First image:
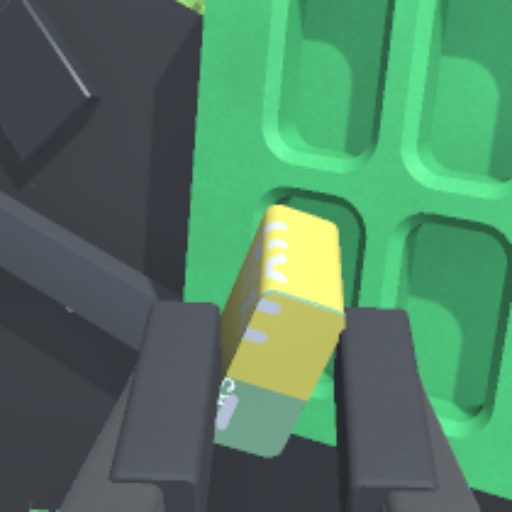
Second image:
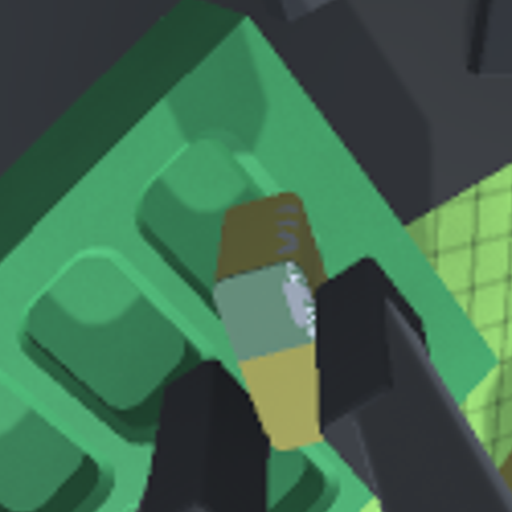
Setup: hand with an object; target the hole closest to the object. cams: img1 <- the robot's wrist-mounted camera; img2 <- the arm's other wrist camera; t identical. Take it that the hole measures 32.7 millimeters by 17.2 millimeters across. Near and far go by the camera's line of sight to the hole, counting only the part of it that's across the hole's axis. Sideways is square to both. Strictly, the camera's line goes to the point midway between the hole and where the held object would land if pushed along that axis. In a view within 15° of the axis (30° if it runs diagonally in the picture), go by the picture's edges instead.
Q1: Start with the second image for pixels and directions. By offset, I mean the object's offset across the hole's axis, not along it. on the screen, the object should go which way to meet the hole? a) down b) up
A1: b

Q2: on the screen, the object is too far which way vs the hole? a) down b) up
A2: a

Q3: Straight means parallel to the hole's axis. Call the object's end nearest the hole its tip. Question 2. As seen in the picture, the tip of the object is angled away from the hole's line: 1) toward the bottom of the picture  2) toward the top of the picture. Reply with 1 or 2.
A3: 2

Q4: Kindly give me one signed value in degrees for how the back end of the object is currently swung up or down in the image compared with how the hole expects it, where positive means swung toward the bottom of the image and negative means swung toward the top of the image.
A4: +21°

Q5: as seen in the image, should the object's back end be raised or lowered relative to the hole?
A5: it should be raised.

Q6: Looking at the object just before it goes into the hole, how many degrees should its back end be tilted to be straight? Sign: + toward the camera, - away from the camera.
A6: -23°

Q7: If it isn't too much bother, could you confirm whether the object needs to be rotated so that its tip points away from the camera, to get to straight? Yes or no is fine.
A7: No

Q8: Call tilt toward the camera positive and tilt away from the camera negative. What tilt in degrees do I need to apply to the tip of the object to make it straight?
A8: +23°

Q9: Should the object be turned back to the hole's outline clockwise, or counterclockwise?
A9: counterclockwise

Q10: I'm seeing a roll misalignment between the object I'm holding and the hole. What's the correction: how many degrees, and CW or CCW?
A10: 19° CCW

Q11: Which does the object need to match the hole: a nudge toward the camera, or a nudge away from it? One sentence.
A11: It needs a nudge toward the camera.

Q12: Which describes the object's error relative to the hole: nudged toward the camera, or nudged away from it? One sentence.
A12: It's nudged away from the camera.

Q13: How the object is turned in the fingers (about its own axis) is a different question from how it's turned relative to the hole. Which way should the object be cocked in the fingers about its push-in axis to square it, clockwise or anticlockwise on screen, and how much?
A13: anticlockwise, 19°

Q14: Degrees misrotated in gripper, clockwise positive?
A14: +19°

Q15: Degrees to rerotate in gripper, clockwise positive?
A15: -19°
